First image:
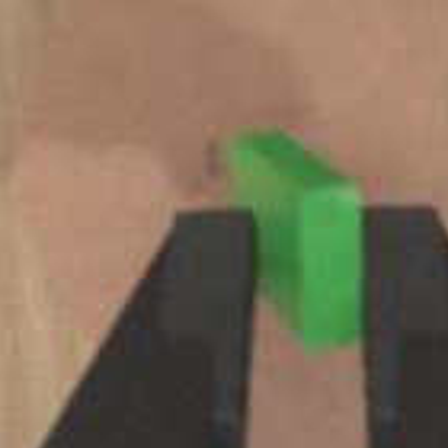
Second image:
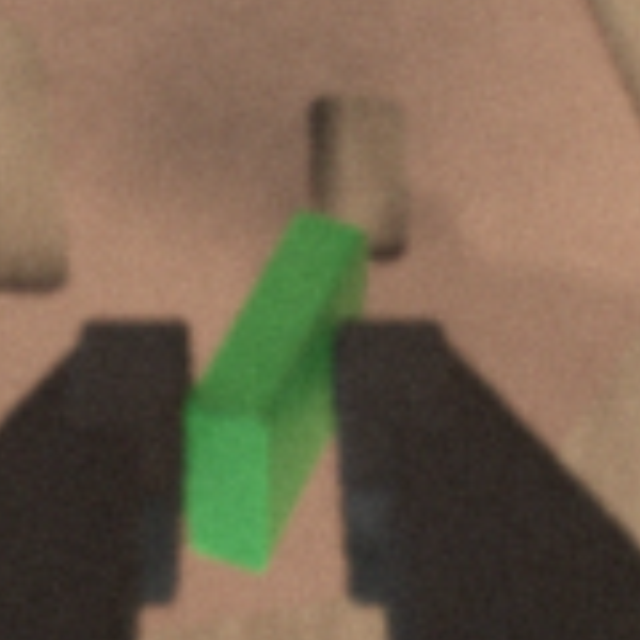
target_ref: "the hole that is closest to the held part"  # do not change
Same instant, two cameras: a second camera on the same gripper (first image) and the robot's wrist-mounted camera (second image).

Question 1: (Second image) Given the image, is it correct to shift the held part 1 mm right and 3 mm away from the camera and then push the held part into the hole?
No. That move goes the wrong way. Tilt the held part's rear end 14° right, pivoting on its leading end. Twist it 3° counterclockwise, as seen from its rear end. Shift the held part 1 mm right and 3 mm towards the camera. Then slide it straight in.
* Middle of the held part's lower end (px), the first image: (259, 199)
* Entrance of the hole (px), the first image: (244, 204)
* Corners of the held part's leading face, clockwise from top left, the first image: (231, 134), (283, 127), (287, 263), (235, 272)
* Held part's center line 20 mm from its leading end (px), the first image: (333, 269)
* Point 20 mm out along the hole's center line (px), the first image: (258, 277)
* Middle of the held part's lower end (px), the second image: (331, 290)
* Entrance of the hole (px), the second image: (358, 181)
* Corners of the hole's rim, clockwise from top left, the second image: (306, 94), (405, 98), (407, 264), (313, 259)
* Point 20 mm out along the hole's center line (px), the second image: (331, 375)
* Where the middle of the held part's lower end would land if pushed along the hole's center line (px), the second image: (342, 214)
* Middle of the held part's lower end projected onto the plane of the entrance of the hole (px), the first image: (253, 174)
